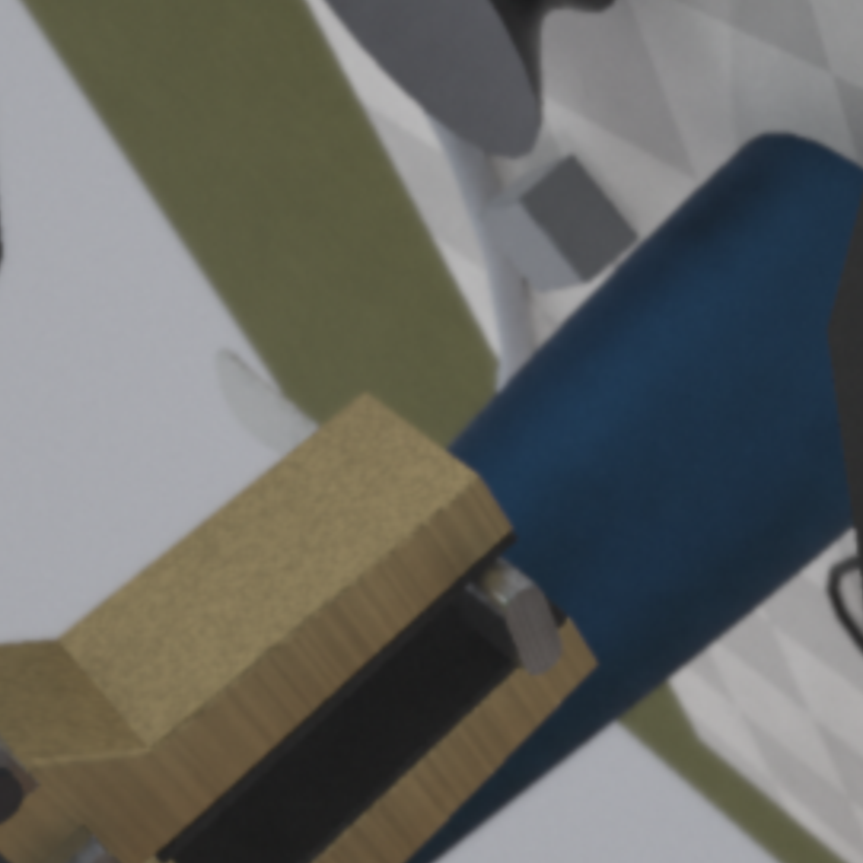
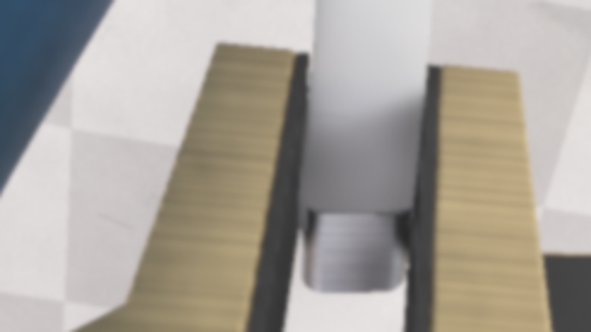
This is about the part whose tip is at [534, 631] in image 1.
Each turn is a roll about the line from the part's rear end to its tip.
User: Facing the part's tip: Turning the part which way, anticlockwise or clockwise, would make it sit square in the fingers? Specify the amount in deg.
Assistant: Anticlockwise, 8°

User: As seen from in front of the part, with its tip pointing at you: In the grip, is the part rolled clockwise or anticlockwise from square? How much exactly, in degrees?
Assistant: Clockwise, 8°

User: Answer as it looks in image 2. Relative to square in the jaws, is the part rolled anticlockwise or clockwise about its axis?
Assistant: Anticlockwise
